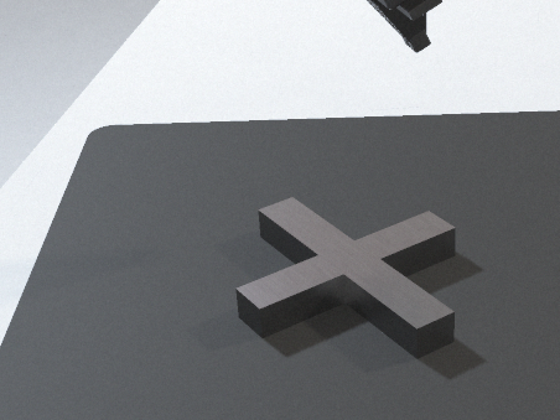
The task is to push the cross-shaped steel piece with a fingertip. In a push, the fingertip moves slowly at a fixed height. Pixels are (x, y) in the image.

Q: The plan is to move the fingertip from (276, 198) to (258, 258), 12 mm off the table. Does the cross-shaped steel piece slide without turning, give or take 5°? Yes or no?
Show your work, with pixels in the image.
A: In the image, it goes mostly down.
The center of mass is at (349, 271). Projected to the push's height, it's at (349, 266).
The push's line passes left of the center of mass.
Pushing down, left of the center of mass, turns it counterclockwise.
Answer: No
